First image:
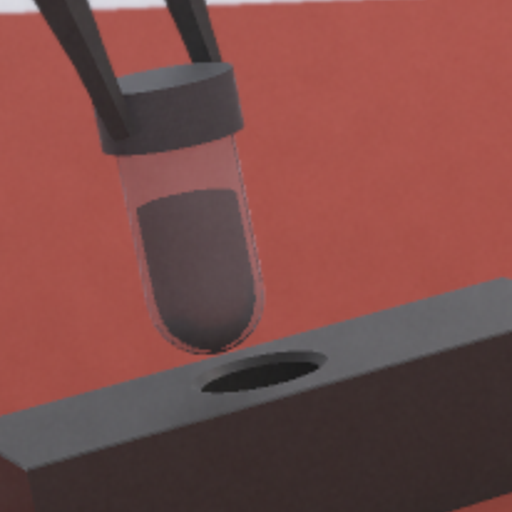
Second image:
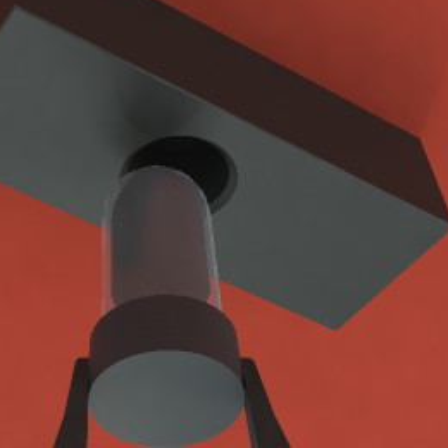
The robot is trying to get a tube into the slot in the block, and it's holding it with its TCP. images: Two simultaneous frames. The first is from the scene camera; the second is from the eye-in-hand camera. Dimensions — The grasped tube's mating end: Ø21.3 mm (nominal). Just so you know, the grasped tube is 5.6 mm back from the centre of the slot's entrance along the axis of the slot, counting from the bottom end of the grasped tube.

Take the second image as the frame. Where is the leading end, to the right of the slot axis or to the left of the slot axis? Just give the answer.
Left
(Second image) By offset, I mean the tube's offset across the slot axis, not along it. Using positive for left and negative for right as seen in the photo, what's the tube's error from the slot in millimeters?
+5.0 mm
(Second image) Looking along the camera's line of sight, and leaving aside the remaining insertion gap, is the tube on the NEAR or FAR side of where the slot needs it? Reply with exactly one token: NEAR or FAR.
NEAR
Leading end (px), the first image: (216, 351)
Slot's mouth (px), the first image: (259, 371)
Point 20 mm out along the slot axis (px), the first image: (238, 267)
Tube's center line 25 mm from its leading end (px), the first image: (190, 220)
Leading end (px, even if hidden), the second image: (154, 183)
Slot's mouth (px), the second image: (178, 180)
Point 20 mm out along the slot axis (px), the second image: (184, 250)
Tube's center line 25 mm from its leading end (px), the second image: (159, 276)
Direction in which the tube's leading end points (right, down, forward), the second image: [0.00, -0.56, 0.83]
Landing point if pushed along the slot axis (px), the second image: (153, 165)
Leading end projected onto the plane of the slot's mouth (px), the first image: (222, 380)
